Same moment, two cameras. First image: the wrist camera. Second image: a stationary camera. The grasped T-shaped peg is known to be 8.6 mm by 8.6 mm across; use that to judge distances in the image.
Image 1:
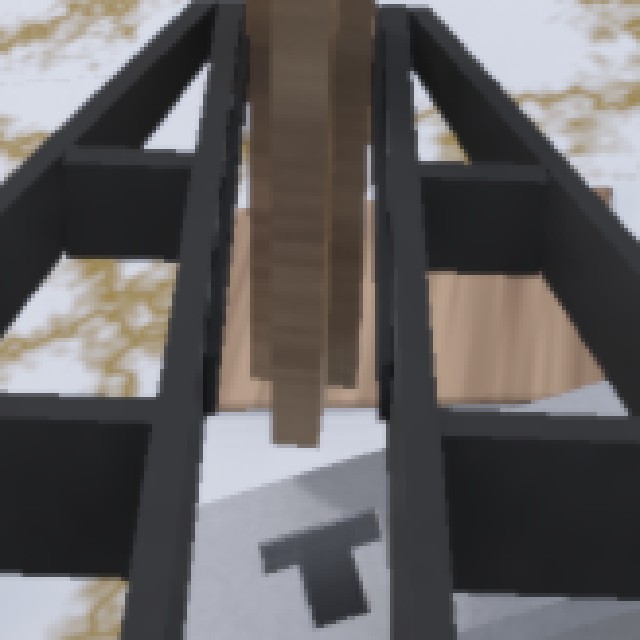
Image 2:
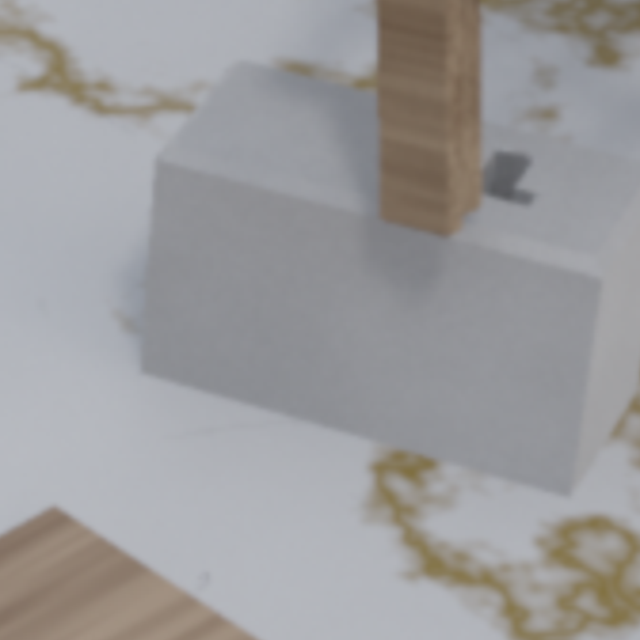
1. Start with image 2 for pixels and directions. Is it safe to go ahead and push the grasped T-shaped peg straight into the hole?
Not yet. Tilt the grasped T-shaped peg's back end 7° right and 13° towards the camera, pivoting on its tip. Turn it 19° counterclockwise, as seen from its back end. Move the grasped T-shaped peg 5.4 mm right and 13.7 mm away from the camera. Then slide it straight in.

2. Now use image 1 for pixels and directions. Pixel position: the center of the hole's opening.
(329, 571)

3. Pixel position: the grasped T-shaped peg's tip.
(301, 406)

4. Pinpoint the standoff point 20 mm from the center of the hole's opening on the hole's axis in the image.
(272, 362)

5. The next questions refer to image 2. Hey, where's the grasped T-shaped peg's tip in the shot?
(440, 219)

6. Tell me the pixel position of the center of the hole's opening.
(500, 173)

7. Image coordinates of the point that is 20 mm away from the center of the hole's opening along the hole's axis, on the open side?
(521, 9)

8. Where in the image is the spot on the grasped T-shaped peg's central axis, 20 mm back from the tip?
(438, 33)

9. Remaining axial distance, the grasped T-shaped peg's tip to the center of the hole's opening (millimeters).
2.6 mm

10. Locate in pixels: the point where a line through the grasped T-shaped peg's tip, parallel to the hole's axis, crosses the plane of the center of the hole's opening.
(438, 240)

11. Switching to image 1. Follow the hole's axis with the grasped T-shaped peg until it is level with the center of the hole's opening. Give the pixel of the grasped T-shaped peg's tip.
(307, 430)
